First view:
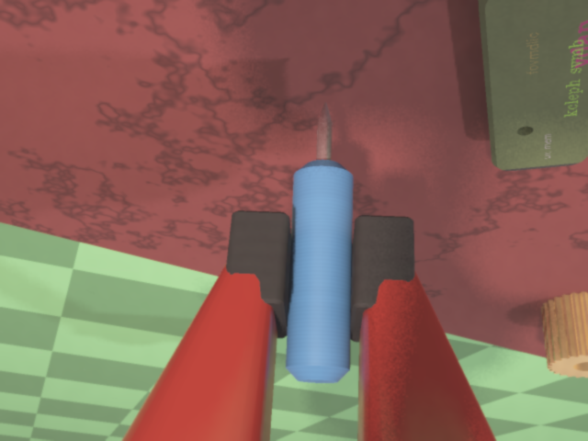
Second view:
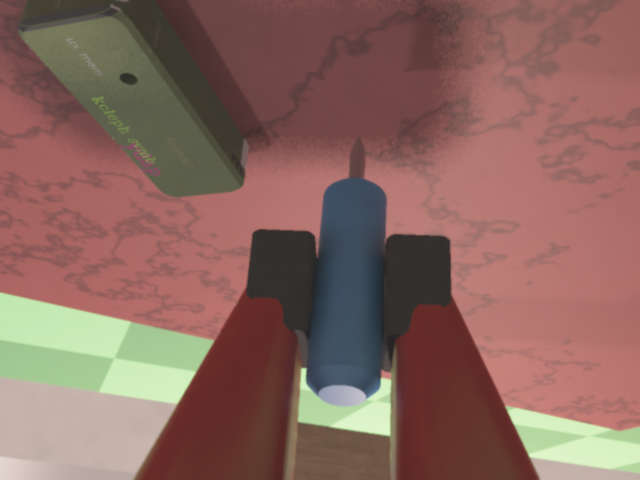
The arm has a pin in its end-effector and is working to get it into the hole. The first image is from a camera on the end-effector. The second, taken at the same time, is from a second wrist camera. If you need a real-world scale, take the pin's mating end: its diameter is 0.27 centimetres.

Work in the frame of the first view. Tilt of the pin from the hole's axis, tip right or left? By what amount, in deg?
Right, 1 deg
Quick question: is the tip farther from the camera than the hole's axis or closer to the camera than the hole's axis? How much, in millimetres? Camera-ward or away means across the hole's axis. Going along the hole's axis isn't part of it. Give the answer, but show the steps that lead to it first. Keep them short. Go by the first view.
The first view: tip at (325, 102), hole at (525, 131)
The second view: tip at (359, 136), hole at (128, 78)
Let g be the gap along the axis, d the offset away from the first view's camera, and s the offset to the right in the first view
s ≈ -37.0 mm
In the first view it looks -10.1 mm out along the axis: 0.83 g + 0.55 d + 0.08 s = -10.1
In the second view it looks -0.4 mm out along the axis: 0.8 g - 0.51 d + 0.3 s = -0.4
Solving: g = 2.6 mm, d = -16.9 mm
So: Closer, 16.9 mm
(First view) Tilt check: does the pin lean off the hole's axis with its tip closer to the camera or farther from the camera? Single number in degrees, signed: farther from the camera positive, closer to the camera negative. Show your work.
If it were straight, the pin would be seen about 53° from end-on
It's seen about 63° from end-on
Its tail end leans 63 - 53 = 10° farther from the camera, so its tip points closer to the camera
So: -10
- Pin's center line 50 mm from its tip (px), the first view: (317, 380)
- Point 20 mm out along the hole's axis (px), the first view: (534, 221)
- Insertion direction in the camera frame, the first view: [0.06, -0.89, 0.46]
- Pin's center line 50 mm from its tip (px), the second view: (342, 395)
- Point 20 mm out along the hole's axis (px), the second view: (106, 179)
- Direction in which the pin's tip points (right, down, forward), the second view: [0.08, -0.79, 0.60]
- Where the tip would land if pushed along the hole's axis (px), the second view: (359, 124)
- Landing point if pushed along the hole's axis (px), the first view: (326, 90)
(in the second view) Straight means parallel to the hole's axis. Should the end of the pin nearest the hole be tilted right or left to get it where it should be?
left
